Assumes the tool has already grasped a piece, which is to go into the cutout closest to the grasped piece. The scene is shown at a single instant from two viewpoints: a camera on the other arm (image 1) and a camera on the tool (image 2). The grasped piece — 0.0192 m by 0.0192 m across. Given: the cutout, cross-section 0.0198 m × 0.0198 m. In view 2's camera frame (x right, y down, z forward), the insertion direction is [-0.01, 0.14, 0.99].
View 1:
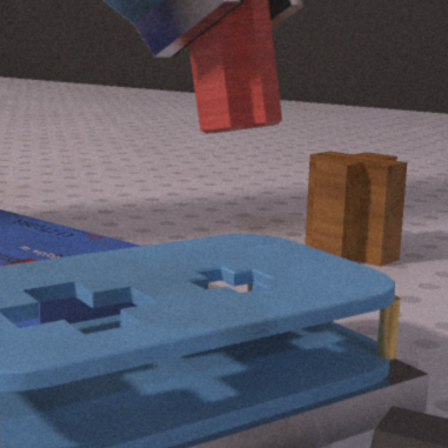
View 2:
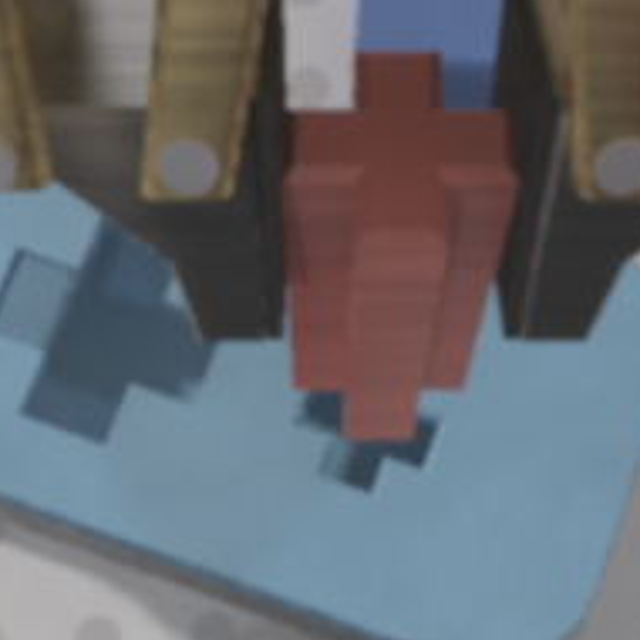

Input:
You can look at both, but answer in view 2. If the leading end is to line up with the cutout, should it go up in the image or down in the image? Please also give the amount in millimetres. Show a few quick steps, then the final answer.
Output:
Leading end at (377, 365), cutout at (369, 421)
Gap along the axis ≈ 38.2 mm
Pushed straight in, it lands at (364, 436)
Its miss has a component of 14.3 px down in the image
Scale that way ≈ 6.68 px/mm
Offset = 14.3 / 6.68 = 2.1 mm
Answer: up, 2.1 mm
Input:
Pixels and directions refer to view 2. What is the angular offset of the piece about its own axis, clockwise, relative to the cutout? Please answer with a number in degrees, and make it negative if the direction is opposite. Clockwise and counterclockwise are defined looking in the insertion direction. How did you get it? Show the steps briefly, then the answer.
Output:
Across its leading end, its midline runs from (302, 365) to (452, 365)
Matched to the cutout, that would run from (307, 342) to (448, 389)
So it's rolled about 20° counterclockwise
Answer: -20
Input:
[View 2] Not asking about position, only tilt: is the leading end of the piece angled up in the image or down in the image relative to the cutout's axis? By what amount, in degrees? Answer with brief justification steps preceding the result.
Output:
Leading end at (377, 365)
30 mm back along its center line: (392, 214)
If it were straight, that would be at (394, 274)
The difference has a component of 61.8 px up in the image
At about 10.73 px/mm, that's 61.8 / 10.73 = 5.8 mm
Its upper end leans asin(5.8 / 30) = 11° that way, so its leading end points down in the image
Answer: down, 11 deg
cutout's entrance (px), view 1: (230, 278)
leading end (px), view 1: (241, 129)
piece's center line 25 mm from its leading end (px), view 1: (228, 25)
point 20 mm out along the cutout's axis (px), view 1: (233, 201)
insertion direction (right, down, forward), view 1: [-0.03, 0.98, 0.21]
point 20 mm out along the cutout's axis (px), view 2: (376, 387)
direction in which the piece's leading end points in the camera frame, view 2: [0.00, 0.33, 0.94]
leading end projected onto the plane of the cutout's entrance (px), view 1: (235, 281)
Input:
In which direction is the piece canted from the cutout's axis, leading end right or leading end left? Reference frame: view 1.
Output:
right
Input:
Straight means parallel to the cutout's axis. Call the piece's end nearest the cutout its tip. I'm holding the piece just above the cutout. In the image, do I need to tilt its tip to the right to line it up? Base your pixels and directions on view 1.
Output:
No
